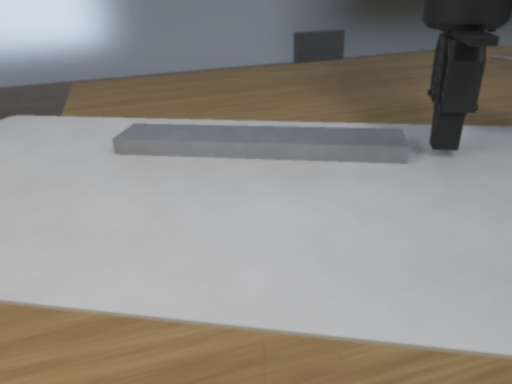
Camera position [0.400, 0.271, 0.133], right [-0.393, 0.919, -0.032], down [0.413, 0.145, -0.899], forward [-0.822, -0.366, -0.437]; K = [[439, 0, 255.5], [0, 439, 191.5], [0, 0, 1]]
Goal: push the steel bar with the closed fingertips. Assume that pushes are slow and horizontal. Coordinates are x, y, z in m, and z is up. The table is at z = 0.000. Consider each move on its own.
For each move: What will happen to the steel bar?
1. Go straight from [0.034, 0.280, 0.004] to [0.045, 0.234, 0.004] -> It slides along with almost no turn.
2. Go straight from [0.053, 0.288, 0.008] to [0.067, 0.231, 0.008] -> It slides along with almost no turn.
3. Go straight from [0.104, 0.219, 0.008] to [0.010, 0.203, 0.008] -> It slides, and turns counterclockwise by about 30° (seen from above).
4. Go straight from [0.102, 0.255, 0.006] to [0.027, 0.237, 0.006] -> It slides, and turns counterclockwise by about 15° (seen from above).
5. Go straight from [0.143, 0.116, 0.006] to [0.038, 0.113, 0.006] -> It slides, and turns clockwise by about 25° (seen from above).
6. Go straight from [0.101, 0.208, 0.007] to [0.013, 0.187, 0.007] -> It slides, and turns counterclockwise by about 30° (seen from above).
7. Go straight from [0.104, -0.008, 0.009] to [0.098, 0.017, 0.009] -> It slides along with almost no turn.
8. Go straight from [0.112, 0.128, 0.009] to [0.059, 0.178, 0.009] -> It slides, and turns counterclockwise by about 10° (seen from above).
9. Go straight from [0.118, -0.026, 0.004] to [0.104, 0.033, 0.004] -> It slides along with almost no turn.
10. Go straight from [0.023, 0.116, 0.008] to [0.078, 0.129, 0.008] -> It slides along with almost no turn.
